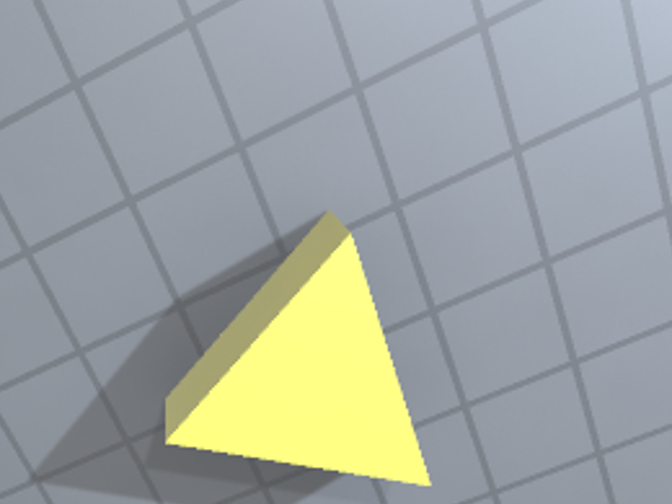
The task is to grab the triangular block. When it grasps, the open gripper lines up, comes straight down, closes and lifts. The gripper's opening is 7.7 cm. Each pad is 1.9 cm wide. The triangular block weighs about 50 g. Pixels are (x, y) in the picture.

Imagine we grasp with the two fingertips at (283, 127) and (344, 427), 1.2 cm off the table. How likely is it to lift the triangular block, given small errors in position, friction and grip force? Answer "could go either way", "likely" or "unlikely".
unlikely
